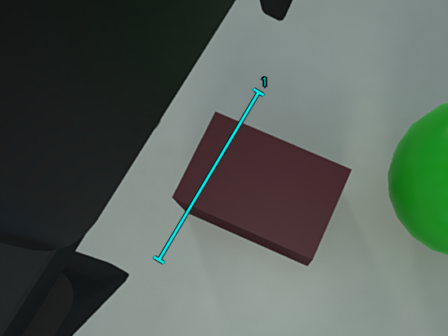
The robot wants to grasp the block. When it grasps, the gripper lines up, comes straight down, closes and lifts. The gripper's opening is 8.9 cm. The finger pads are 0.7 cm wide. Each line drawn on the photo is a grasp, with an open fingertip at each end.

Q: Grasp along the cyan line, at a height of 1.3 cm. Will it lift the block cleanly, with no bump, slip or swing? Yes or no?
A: Yes
